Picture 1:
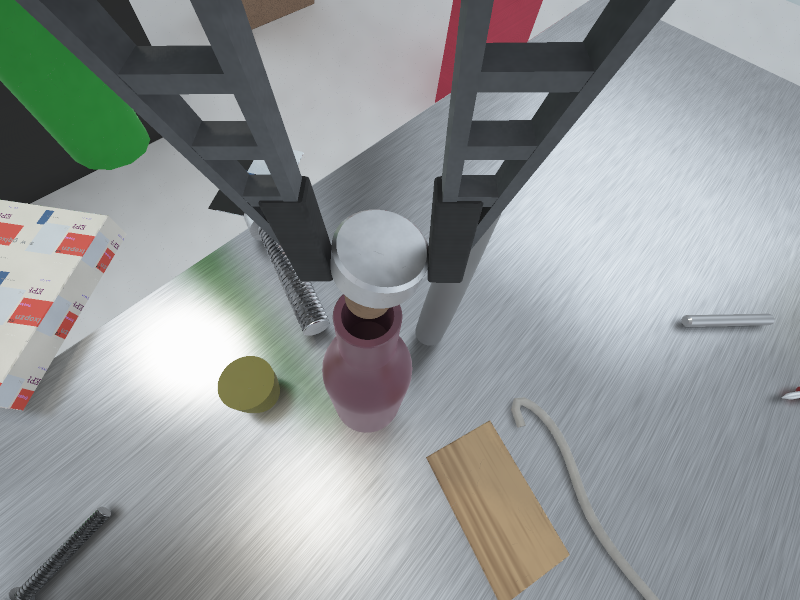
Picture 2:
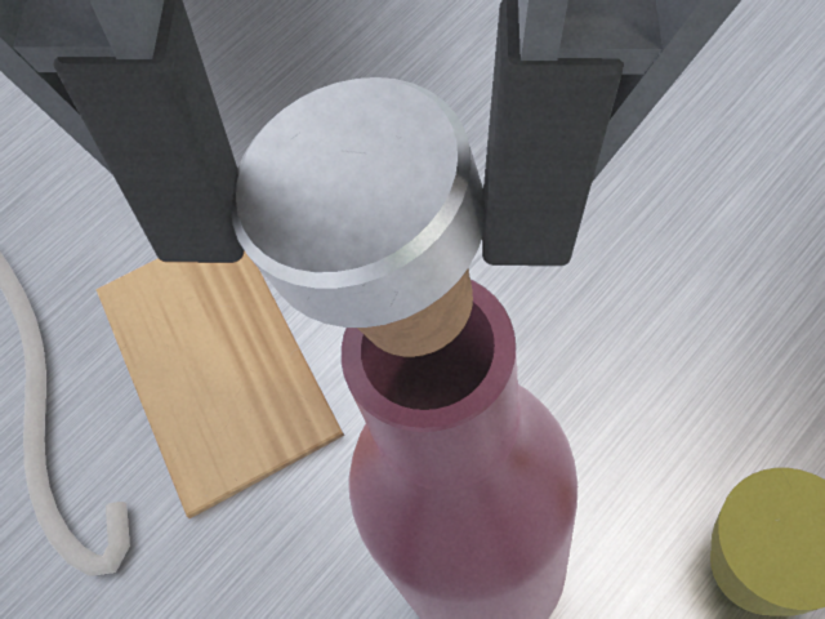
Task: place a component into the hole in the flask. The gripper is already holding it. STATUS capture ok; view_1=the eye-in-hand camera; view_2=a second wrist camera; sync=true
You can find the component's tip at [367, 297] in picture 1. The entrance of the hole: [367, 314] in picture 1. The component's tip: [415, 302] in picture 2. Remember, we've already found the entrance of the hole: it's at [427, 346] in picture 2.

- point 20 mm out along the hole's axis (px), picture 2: [407, 271]
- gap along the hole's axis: 12.4 mm
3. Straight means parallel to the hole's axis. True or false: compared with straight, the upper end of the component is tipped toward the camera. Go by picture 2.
False
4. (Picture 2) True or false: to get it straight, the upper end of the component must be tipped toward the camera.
True
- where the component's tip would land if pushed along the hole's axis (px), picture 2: [426, 346]
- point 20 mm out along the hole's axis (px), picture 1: [367, 285]
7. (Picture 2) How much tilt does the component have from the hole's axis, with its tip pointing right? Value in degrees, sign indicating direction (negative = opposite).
7
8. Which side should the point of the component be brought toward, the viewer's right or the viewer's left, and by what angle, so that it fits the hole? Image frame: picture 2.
The viewer's left, 7°
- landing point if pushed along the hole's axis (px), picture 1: [367, 314]
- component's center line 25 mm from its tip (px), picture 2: [350, 182]
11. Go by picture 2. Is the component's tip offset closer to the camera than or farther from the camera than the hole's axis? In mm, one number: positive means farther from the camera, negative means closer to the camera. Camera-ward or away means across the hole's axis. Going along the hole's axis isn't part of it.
0.0
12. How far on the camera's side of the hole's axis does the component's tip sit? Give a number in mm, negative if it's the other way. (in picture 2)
0.0
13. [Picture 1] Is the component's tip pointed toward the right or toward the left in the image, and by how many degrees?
Toward the left, 7°
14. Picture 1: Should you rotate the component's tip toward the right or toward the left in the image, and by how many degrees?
Toward the right, 7°
